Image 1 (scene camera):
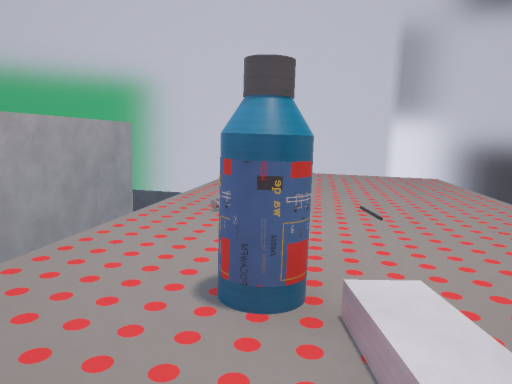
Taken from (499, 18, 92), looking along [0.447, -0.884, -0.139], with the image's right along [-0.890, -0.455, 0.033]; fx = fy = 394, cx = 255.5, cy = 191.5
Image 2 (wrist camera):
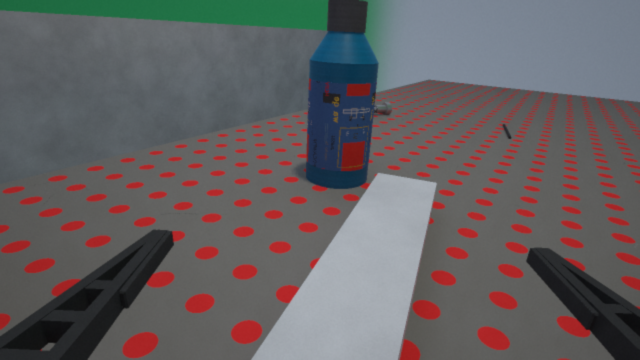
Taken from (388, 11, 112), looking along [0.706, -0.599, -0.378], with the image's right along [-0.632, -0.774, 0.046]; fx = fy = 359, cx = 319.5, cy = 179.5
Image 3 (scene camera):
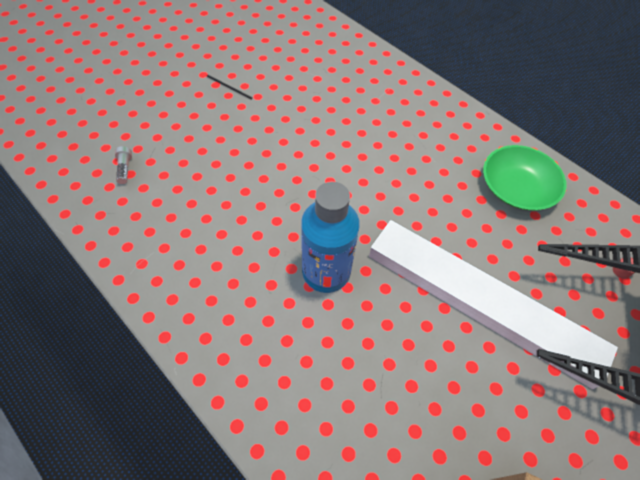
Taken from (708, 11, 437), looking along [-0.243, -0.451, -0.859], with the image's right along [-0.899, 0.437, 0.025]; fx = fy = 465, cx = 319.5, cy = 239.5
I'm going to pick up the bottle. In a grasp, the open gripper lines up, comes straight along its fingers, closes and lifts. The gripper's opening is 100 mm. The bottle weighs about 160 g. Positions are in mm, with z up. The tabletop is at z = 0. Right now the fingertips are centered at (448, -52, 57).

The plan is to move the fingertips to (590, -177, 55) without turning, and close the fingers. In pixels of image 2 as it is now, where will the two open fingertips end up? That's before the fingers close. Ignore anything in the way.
(274, 110) and (404, 116)

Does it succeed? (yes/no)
yes
